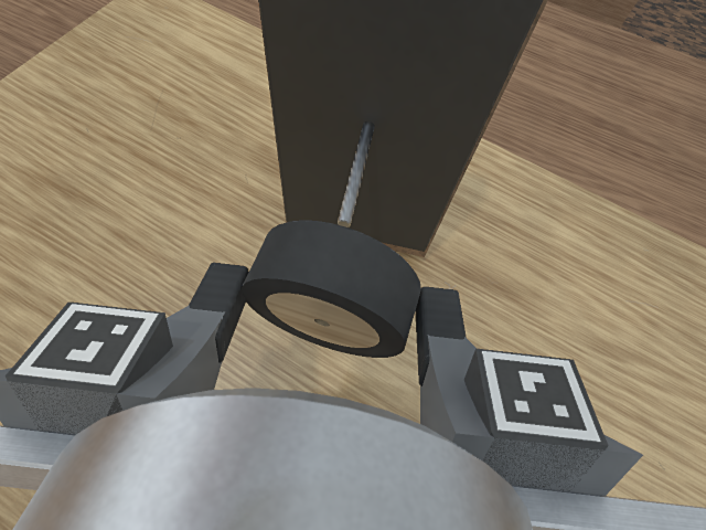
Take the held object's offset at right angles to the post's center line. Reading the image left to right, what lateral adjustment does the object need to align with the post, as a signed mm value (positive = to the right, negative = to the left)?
-2.4 mm
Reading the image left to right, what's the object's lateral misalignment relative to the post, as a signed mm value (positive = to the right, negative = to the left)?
+2.4 mm
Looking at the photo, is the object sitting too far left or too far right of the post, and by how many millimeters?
Too far right, 2.4 mm
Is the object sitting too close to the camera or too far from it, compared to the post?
Too close
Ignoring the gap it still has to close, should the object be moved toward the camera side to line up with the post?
No
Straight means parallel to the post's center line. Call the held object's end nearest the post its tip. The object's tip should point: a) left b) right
a
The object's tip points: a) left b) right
b
